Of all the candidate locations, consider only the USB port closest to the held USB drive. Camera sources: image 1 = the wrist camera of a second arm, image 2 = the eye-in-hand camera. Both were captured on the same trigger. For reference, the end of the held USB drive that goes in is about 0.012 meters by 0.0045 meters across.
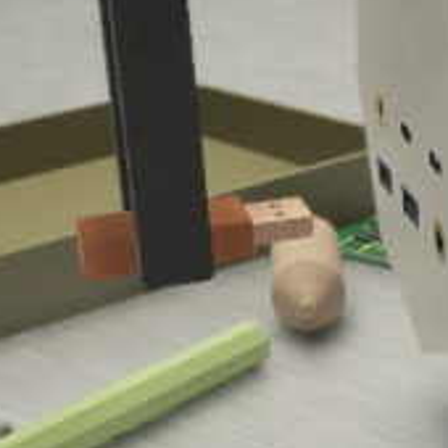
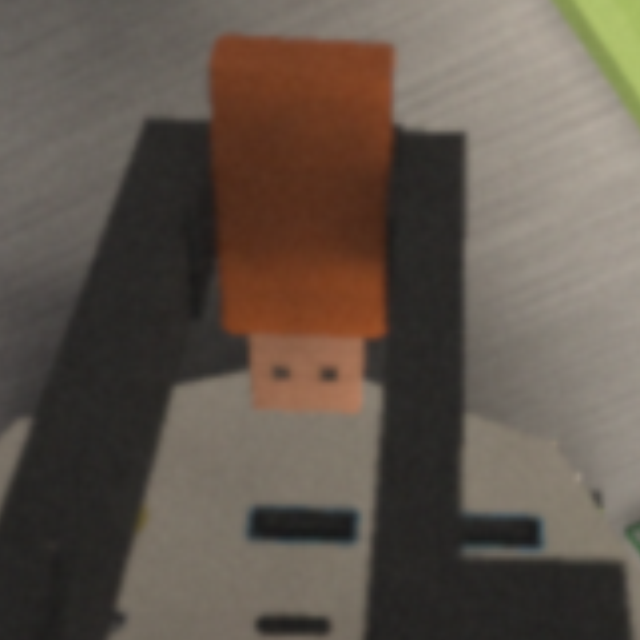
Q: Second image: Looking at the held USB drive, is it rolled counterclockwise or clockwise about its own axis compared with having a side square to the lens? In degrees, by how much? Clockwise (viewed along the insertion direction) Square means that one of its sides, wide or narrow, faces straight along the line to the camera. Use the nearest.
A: 6° clockwise

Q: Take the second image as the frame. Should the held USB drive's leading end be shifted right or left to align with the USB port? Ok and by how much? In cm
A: 0.00 cm

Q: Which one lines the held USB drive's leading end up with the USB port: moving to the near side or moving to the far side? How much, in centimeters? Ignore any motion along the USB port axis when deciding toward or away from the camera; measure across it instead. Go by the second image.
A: 0.07 cm to the far side

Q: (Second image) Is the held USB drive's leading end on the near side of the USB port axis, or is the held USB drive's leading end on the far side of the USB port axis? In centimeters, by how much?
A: 0.07 cm to the near side
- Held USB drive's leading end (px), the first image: [306, 216]
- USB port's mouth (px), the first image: [410, 206]
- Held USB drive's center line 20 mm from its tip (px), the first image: [205, 231]
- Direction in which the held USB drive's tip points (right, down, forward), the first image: [0.96, -0.13, 0.24]
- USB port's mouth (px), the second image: [303, 524]
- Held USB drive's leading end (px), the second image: [307, 399]
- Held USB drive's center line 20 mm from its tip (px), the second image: [306, 256]
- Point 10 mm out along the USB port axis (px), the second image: [305, 464]
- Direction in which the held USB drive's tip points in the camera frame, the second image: [-0.08, 0.83, 0.55]
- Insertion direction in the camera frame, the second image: [-0.12, 0.83, 0.54]
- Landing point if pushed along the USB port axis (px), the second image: [303, 529]
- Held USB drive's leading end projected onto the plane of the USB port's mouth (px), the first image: [410, 203]

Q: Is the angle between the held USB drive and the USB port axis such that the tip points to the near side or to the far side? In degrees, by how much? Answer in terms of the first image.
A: 2° to the far side

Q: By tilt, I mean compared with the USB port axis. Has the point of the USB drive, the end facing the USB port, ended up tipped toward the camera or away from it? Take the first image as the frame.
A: Away from it
